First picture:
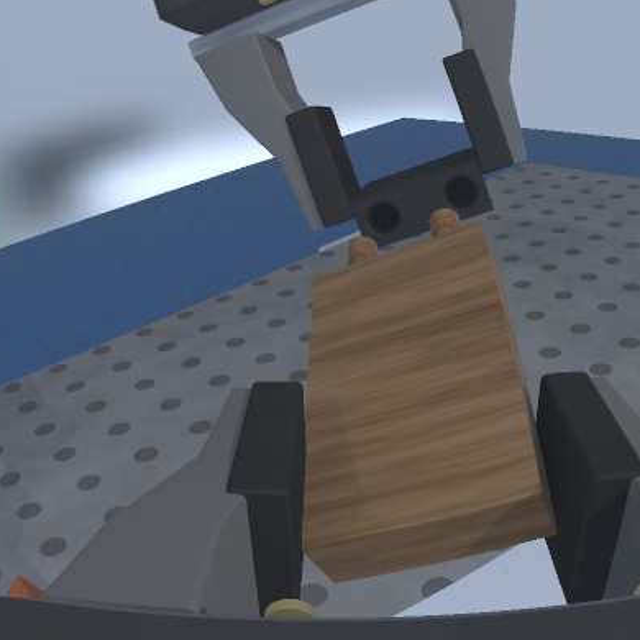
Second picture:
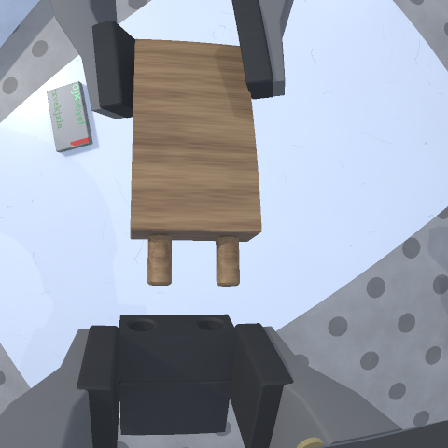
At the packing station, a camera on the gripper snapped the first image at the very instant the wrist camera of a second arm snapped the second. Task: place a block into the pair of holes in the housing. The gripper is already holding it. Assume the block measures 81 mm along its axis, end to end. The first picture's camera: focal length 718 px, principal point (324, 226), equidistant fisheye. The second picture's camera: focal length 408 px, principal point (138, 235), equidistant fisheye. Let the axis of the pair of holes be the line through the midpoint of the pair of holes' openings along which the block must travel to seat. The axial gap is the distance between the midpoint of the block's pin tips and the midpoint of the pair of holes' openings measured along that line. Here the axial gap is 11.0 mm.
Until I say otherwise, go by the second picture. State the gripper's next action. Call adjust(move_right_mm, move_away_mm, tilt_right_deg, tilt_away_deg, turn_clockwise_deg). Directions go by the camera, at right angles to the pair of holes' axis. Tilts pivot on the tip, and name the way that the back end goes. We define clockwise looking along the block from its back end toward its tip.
adjust(-4.7, -3.6, 2, -25, 1)
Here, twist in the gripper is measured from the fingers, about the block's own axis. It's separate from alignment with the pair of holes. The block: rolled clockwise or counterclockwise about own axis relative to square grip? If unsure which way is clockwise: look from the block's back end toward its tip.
Counterclockwise
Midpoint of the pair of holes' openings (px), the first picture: (421, 206)
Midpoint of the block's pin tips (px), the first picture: (403, 233)
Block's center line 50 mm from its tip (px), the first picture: (418, 395)
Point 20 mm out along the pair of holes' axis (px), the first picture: (417, 221)
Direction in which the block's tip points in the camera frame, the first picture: [0.03, -0.57, 0.82]
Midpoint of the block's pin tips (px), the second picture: (194, 285)
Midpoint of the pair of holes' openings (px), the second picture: (176, 324)
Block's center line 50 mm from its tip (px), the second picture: (191, 128)
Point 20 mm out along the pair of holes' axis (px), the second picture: (178, 258)
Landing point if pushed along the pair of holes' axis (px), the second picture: (192, 319)
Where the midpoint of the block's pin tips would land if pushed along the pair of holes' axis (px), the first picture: (406, 224)
